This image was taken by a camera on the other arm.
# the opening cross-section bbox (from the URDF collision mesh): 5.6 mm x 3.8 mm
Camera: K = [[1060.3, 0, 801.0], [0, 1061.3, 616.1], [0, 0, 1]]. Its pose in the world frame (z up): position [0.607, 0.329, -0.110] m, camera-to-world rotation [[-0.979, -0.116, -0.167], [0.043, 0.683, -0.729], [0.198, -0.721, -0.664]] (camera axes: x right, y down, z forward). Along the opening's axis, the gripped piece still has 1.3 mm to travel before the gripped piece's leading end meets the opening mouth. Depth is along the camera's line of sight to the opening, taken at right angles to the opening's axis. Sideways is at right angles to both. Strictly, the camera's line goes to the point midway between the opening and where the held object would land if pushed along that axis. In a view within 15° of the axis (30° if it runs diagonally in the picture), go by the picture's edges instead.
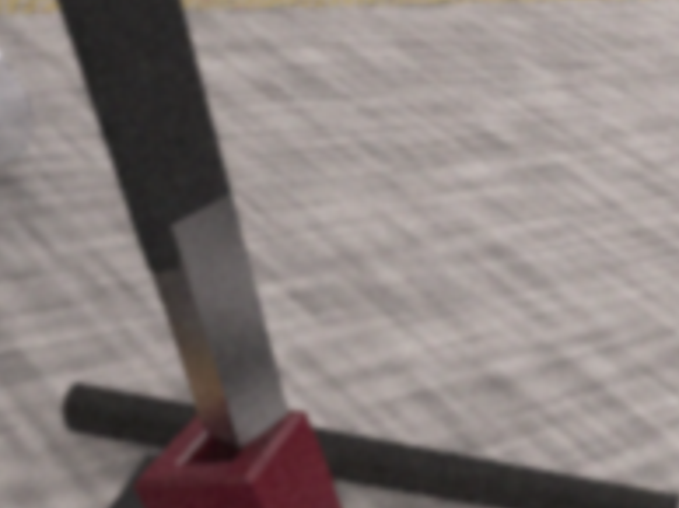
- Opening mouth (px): (221, 442)
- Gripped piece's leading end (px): (248, 423)
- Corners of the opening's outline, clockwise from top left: (213, 423), (262, 422), (230, 461), (178, 462)
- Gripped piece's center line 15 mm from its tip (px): (190, 229)
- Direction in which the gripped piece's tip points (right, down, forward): [-0.14, 0.68, 0.72]
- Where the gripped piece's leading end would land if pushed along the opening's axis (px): (254, 439)
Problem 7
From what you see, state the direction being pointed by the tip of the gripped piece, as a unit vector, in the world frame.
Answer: [-0.07, -0.07, -1.00]
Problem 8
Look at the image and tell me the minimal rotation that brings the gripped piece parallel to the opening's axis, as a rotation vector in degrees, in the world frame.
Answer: [8, 10, -1]
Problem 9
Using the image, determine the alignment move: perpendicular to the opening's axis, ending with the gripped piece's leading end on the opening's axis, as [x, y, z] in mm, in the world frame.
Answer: [2.3, 0.2, -0.5]
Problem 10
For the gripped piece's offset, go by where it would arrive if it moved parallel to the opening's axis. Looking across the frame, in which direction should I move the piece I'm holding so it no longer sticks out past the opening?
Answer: To the left.
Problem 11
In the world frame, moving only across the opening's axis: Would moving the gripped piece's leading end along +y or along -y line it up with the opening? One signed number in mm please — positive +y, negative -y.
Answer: 0
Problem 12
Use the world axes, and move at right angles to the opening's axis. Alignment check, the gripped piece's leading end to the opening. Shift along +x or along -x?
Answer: +x
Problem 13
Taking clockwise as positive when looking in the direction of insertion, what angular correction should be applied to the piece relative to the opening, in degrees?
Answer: -21°
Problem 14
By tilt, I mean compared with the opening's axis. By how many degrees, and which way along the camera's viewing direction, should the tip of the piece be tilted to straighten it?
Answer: 12° toward the camera
